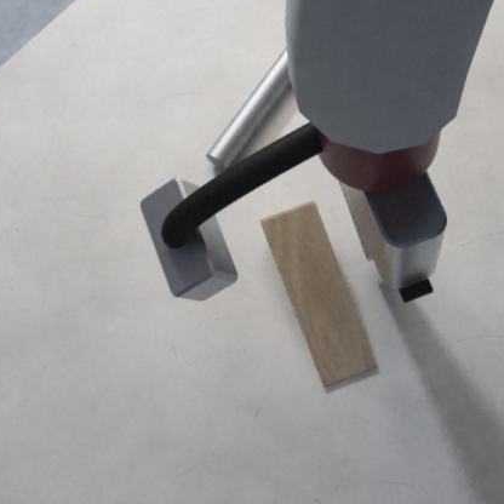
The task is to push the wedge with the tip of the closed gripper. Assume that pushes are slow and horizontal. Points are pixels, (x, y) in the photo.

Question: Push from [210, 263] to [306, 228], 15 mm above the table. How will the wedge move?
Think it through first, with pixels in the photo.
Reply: In the photo, it goes mostly right.
The center of mass is at [311, 276].
The push's line passes above the center of mass.
Pushing right, above the center of mass, turns it clockwise.
Answer: It slides, and turns clockwise by about 30° (seen from above).
